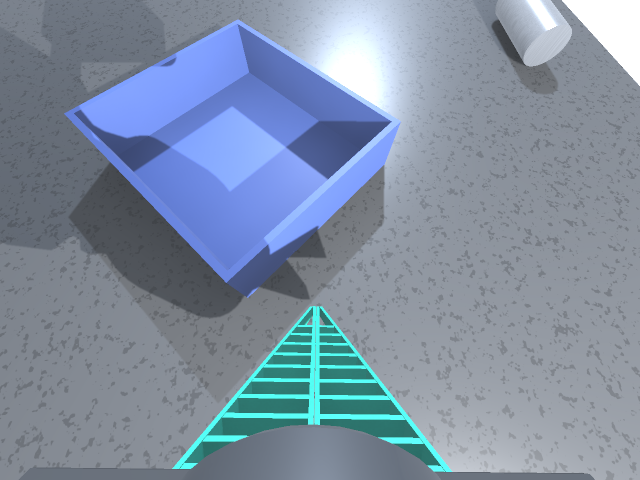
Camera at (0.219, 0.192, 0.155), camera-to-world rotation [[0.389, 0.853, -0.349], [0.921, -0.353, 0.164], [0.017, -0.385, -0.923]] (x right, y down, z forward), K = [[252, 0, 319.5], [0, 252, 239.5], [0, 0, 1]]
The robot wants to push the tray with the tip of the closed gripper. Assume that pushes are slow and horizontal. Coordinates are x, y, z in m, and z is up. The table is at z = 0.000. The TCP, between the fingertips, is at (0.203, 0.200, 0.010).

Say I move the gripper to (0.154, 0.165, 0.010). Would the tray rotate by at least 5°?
Yes

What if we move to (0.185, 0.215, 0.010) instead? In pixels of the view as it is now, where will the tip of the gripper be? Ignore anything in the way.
(328, 270)
